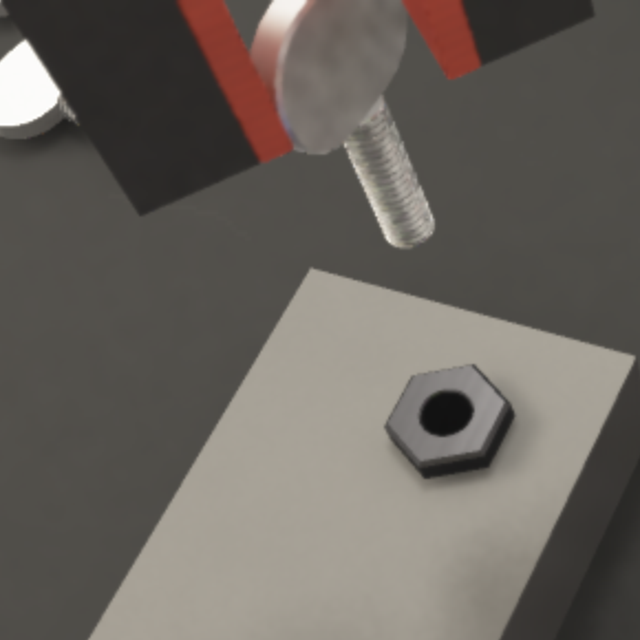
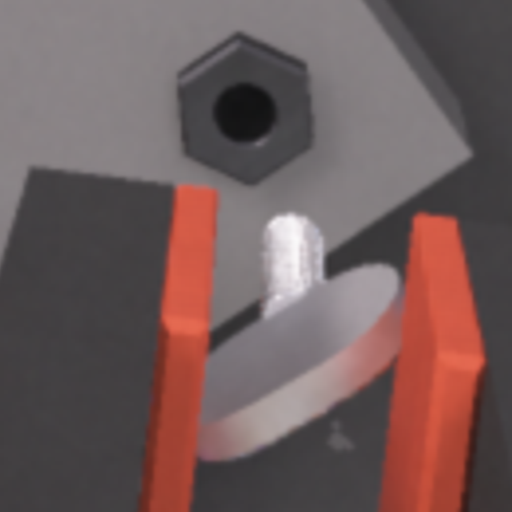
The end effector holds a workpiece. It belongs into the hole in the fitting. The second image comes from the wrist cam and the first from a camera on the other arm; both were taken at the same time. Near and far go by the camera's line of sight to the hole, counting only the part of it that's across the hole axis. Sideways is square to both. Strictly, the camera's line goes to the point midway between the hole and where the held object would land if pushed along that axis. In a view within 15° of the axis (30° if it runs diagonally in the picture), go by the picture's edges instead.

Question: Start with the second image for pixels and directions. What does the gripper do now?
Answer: Swing the workpiece's back end 2.6 deg away from the camera, pivoting on its leading end. Shift the workpiece 3.4 mm left. Then push it straight in.
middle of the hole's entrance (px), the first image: (446, 412)
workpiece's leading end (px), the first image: (410, 230)
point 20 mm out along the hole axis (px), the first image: (380, 270)
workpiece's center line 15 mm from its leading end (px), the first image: (346, 79)
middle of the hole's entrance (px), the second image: (245, 115)
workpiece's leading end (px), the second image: (292, 243)
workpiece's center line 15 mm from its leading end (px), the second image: (295, 341)
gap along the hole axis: 22.5 mm
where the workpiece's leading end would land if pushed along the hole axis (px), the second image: (289, 119)
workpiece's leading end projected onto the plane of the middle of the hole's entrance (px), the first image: (479, 395)
